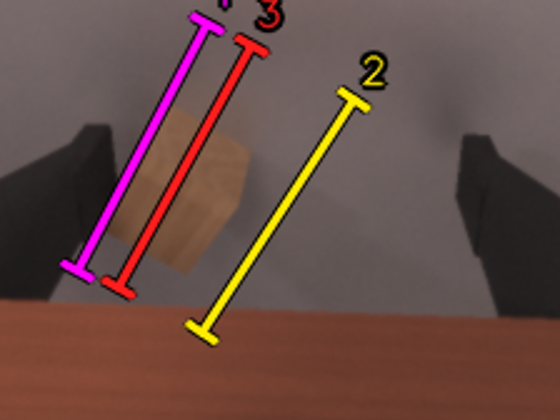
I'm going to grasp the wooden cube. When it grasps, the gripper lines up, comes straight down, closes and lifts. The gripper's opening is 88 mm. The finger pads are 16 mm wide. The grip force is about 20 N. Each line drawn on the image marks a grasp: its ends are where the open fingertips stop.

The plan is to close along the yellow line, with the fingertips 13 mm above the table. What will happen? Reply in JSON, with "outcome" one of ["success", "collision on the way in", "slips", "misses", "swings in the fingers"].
{"outcome": "misses"}
